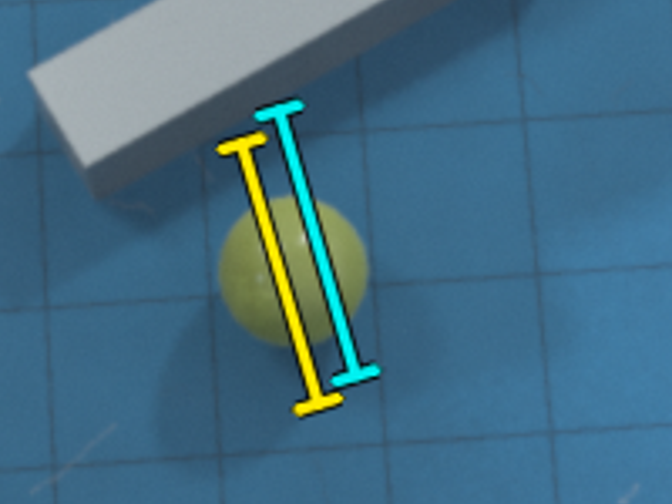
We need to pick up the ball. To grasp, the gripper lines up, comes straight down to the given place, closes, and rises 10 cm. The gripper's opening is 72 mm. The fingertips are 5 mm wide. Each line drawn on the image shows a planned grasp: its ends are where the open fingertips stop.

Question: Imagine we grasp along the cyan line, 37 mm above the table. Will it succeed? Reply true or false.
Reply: false
